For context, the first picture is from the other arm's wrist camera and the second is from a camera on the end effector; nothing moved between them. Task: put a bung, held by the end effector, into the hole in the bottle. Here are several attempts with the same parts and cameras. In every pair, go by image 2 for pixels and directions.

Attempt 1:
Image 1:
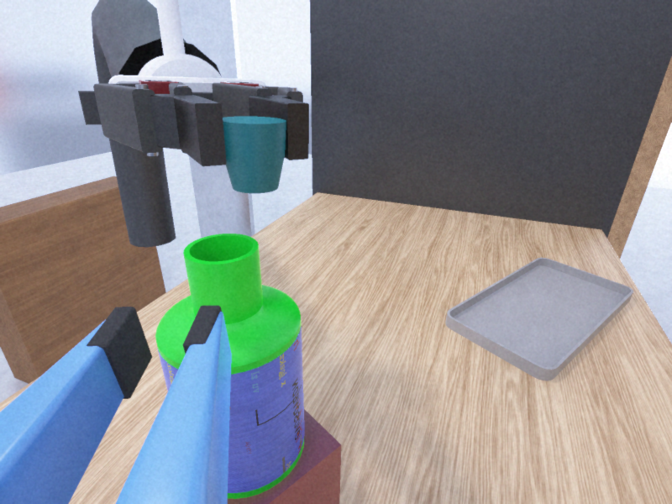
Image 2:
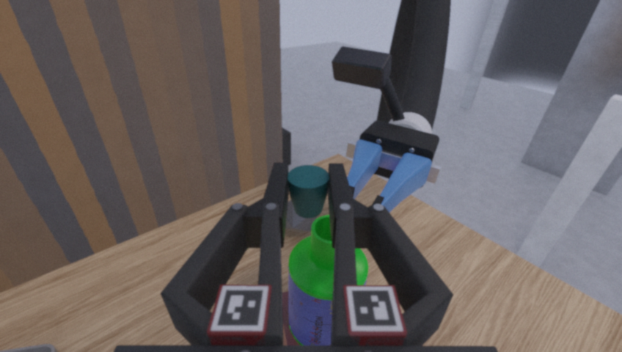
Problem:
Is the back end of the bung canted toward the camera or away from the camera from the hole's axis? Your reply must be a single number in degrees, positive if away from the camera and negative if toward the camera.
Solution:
0
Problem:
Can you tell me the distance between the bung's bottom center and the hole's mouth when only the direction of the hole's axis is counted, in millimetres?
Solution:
20.1 mm

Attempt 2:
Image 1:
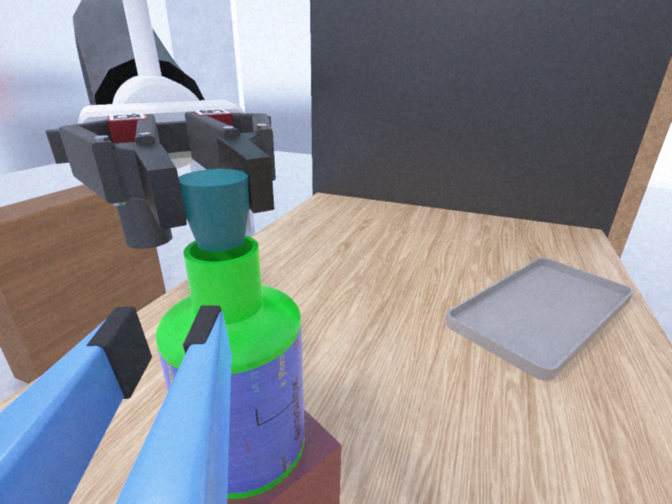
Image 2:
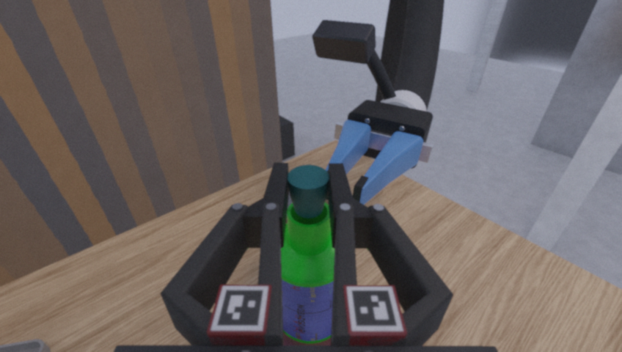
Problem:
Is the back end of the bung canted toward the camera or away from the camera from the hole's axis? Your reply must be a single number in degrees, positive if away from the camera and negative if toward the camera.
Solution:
0
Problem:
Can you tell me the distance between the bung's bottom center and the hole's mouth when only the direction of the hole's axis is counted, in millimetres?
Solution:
2.5 mm

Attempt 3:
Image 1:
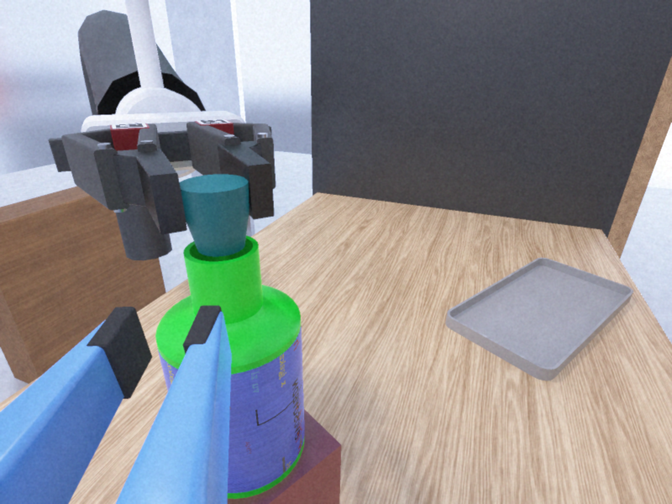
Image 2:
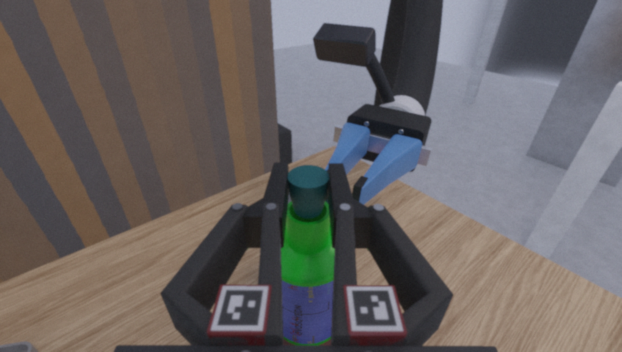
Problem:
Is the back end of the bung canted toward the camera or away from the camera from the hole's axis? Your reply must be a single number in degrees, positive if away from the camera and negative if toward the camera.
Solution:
0
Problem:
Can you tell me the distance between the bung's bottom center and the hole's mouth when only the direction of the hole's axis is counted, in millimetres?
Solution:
0.5 mm
